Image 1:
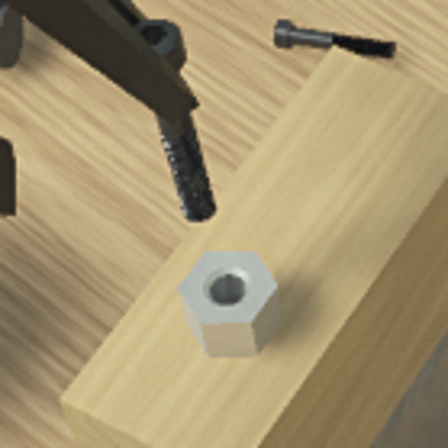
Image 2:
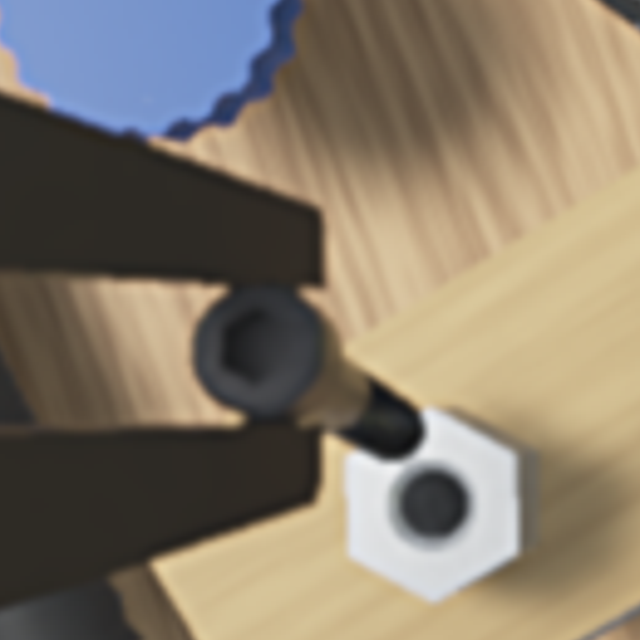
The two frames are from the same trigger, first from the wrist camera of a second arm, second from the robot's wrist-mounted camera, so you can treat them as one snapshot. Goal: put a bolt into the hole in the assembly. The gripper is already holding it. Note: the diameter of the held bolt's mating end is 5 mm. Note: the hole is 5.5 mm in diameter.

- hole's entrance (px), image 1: (227, 286)
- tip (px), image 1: (200, 211)
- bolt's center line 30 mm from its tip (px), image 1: (154, 46)
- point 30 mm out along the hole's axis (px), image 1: (201, 157)
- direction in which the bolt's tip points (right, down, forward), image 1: [0.10, 0.65, 0.76]
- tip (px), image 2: (394, 431)
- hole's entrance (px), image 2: (431, 505)
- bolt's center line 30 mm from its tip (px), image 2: (264, 352)
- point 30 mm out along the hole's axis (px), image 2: (316, 537)
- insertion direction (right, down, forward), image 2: [0.06, 0.01, 1.00]
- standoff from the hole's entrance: 0.0112 m
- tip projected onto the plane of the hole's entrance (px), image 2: (431, 426)
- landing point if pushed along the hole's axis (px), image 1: (210, 257)
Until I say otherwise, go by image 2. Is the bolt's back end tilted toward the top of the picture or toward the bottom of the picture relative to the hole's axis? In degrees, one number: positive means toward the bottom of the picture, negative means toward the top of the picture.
-10
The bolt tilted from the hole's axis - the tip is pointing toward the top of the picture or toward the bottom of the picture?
down
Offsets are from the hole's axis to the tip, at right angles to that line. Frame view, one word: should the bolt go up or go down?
down
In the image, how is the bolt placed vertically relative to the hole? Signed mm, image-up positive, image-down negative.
+5.9 mm
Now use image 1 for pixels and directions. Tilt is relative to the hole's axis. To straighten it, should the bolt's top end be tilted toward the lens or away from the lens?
Toward the lens, 10 degrees.
